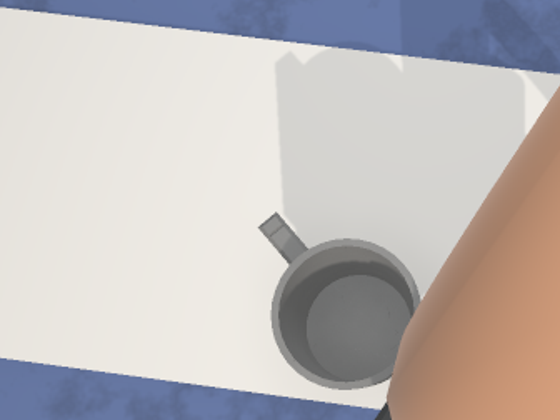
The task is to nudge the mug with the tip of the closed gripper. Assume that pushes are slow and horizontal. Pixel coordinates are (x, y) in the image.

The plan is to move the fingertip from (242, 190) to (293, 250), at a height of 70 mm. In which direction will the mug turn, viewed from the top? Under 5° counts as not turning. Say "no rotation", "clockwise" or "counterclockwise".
no rotation
